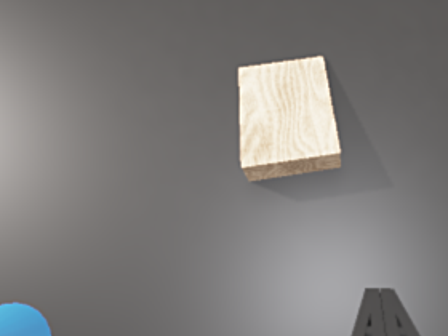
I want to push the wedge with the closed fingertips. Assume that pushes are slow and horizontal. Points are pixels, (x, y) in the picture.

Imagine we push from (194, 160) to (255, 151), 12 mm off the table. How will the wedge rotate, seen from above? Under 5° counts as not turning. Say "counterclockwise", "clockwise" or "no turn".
counterclockwise
